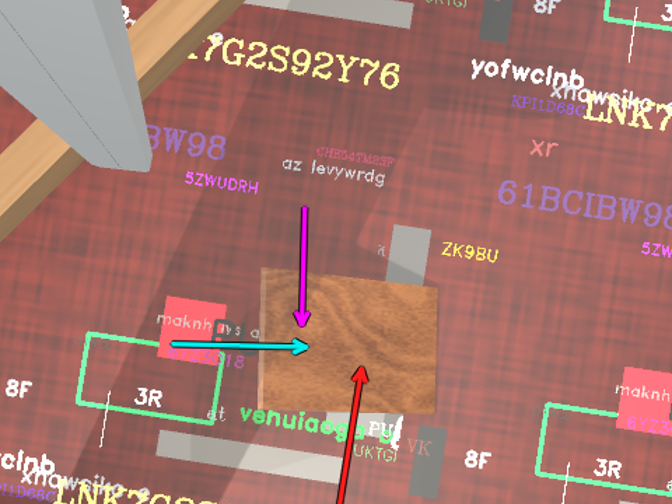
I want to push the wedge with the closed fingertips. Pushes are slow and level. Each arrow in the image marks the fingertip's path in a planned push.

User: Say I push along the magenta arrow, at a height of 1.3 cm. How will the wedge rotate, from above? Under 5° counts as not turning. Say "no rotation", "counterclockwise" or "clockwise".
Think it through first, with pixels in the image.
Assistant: The push goes from (304, 208) to (301, 324).
In the image, it goes mostly down.
The center of mass is at (329, 346).
The push's line passes left of the center of mass.
Pushing down, left of the center of mass, turns it counterclockwise.
Answer: counterclockwise
